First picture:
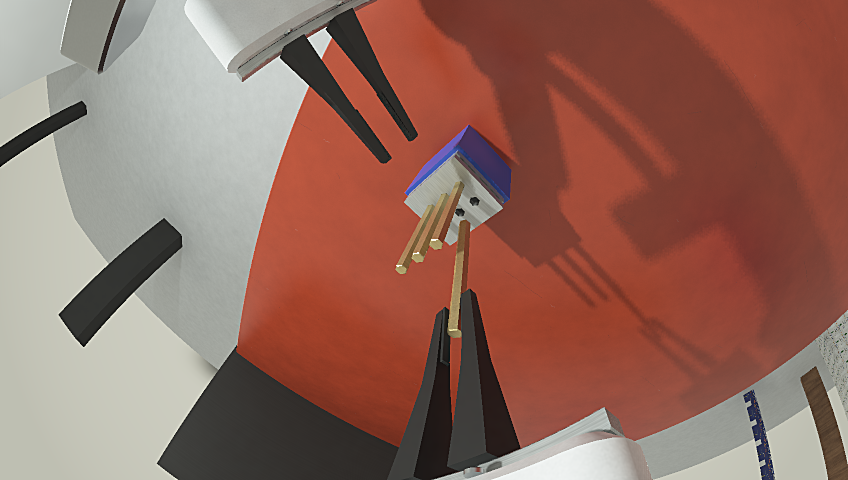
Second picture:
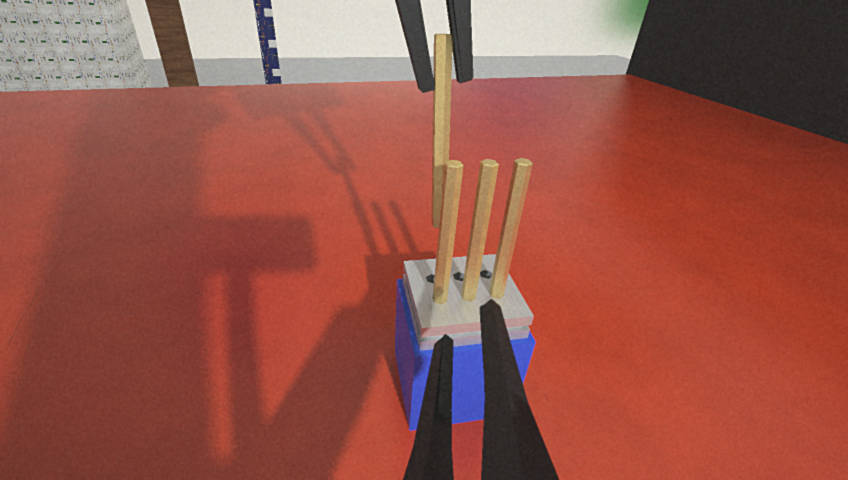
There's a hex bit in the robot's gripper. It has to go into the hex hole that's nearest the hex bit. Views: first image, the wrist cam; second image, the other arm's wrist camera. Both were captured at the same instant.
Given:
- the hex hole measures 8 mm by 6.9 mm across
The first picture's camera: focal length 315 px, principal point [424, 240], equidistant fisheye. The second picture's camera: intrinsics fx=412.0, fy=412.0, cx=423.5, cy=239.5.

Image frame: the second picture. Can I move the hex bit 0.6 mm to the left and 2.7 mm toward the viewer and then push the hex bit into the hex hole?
No. That move goes the wrong way. Swing the hex bit's tail end 4° to the right and 7° toward the viewer, pivoting on its leading end. Shift the hex bit 0.6 mm to the left and 2.7 mm away from the viewer. Then guide it straight in.
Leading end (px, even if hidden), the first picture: [464, 223]
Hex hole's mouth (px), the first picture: [474, 201]
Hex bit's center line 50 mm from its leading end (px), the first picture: [460, 281]
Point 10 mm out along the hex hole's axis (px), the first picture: [472, 207]
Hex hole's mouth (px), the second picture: [432, 278]
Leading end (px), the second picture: [439, 225]
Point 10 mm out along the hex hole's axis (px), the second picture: [434, 263]
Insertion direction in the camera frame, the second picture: [-0.06, 0.83, 0.56]
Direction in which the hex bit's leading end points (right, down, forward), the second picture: [0.00, 0.89, 0.45]
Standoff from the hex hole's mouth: 35.3 mm
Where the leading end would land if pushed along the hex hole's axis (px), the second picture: [433, 282]
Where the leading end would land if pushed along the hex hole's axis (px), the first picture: [472, 198]
